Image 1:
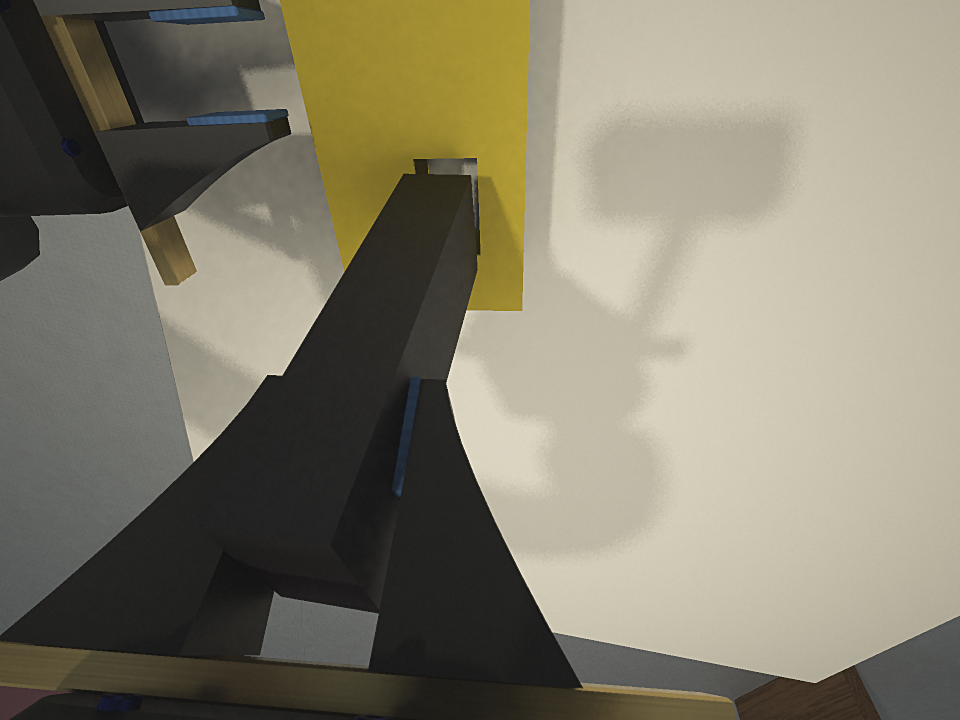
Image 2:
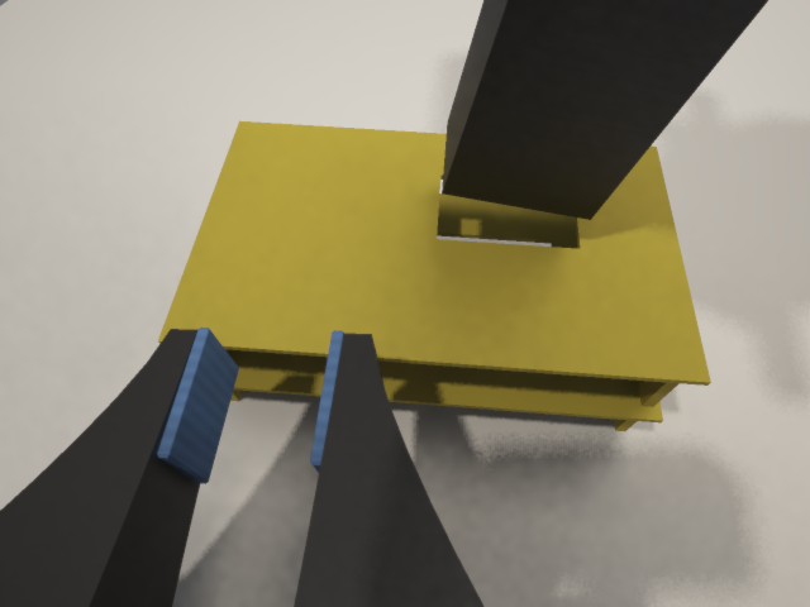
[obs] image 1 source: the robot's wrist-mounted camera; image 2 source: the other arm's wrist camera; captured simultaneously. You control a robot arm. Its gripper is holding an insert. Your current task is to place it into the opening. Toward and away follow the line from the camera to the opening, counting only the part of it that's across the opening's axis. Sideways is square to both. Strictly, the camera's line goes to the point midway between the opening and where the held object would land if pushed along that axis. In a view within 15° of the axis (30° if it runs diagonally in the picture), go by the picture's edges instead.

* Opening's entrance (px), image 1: [448, 210]
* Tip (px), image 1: [443, 224]
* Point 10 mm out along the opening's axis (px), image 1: [444, 220]
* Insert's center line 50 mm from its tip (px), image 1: [403, 323]
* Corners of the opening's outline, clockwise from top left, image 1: [412, 159], [477, 158], [480, 255], [424, 255]
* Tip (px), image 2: [517, 169]
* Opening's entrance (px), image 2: [507, 210]
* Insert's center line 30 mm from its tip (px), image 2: [572, 62]
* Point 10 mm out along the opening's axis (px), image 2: [514, 182]
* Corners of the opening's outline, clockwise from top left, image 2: [441, 175], [573, 183], [580, 248], [436, 239]
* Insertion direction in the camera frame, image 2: [-0.01, 0.51, 0.86]
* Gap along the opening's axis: 14.0 mm
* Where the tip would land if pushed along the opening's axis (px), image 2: [507, 210]
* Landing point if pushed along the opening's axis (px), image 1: [448, 210]
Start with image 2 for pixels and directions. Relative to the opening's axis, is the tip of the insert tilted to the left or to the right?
Left
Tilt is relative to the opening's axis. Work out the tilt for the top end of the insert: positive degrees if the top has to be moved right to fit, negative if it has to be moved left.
-10°
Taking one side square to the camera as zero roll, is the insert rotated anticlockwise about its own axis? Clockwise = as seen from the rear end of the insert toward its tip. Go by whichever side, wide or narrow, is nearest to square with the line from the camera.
Yes
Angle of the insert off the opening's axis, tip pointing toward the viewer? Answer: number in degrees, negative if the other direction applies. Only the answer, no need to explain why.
-3
